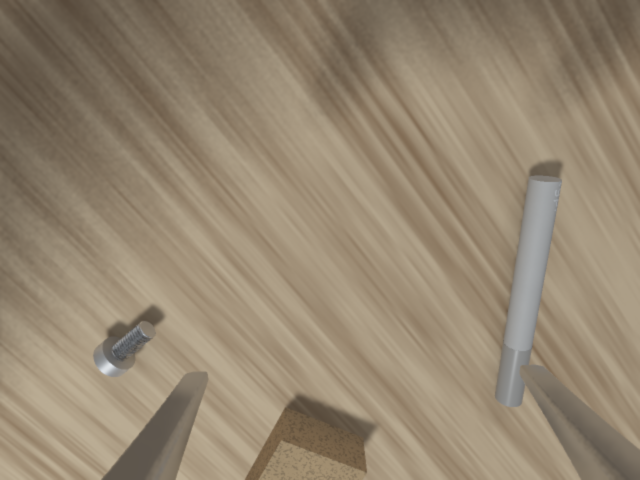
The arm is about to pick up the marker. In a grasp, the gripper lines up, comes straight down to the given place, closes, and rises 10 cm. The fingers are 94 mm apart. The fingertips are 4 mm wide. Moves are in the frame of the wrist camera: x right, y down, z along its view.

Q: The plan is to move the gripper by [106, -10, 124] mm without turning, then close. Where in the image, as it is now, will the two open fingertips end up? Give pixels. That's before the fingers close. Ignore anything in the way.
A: [445, 294] and [610, 290]

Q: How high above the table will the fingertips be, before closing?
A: 8 mm

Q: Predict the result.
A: It's held firmly, and lifts cleanly.

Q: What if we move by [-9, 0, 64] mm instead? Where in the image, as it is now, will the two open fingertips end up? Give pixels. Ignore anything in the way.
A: [222, 333] and [435, 328]

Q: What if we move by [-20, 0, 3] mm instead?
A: [145, 372] and [450, 366]
